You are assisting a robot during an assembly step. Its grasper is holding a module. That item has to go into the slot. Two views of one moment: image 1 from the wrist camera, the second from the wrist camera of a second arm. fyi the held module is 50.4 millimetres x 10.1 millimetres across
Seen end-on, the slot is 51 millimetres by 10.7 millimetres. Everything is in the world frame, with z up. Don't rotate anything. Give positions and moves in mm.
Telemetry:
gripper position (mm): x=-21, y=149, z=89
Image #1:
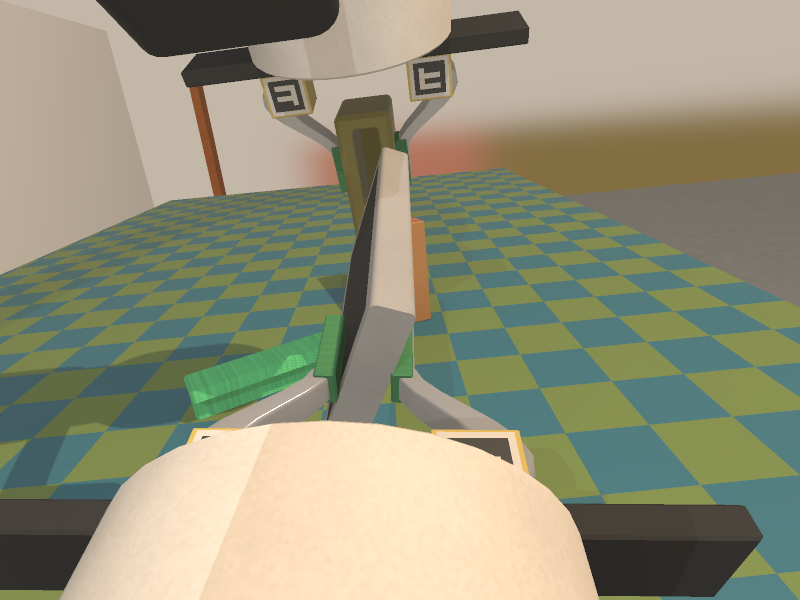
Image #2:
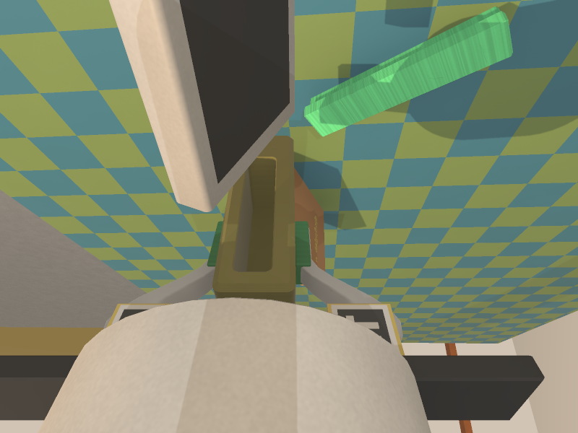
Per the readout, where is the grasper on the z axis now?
89
